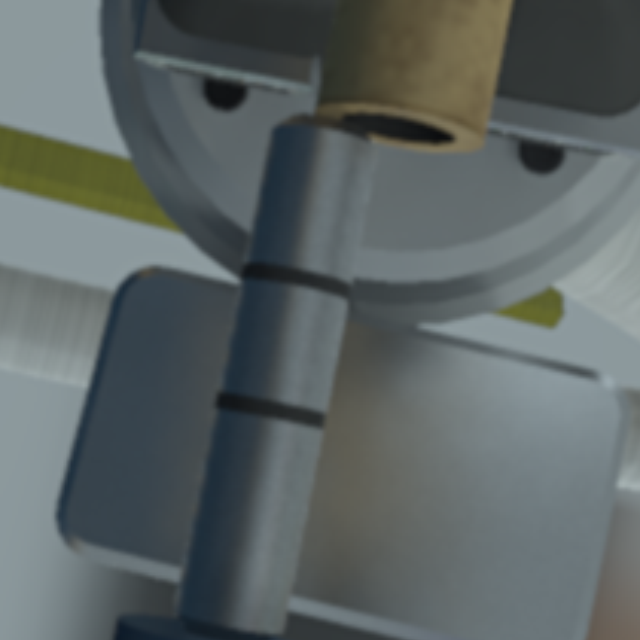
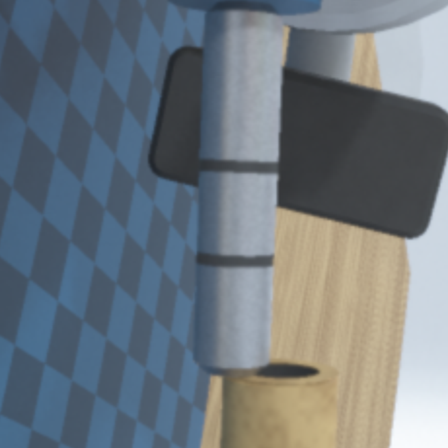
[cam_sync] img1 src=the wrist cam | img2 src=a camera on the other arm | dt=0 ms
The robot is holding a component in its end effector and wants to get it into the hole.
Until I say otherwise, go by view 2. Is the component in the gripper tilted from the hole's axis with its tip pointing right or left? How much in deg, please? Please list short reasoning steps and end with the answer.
Tip at (230, 371)
20 mm back along its center line: (240, 129)
If it were straight, that would be at (238, 129)
The difference has a component of 1.2 px right
At about 12.34 px/mm, that's 1.2 / 12.34 = 0.1 mm
Its tail end leans asin(0.1 / 20) = 0° that way
=> 0°

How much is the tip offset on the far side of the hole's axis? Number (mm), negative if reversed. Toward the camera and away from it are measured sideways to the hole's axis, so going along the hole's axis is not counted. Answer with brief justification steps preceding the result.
View 2: tip at (230, 371), hole at (280, 370)
View 1: tip at (327, 124), hole at (398, 128)
Let g be the gap along the axis, d the offset away from view 2's camera, and s the offset to the right in view 2
s ≈ -4.2 mm
In view 2 it looks -0.2 mm out along the axis: 0.98 g + 0.21 d = -0.2
In view 1 it looks 0.6 mm out along the axis: 0.98 g - 0.22 d - 0.01 s = 0.6
Solving: g = 0.2 mm, d = -1.8 mm
=> -1.8
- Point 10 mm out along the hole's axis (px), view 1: (364, 299)
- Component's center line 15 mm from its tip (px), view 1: (277, 376)
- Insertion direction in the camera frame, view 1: [0.20, -0.97, 0.10]
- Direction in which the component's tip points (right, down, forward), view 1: [0.20, -0.98, 0.10]
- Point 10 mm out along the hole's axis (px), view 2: (285, 253)
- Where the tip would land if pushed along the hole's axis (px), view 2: (230, 373)
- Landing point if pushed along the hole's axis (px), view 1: (328, 121)
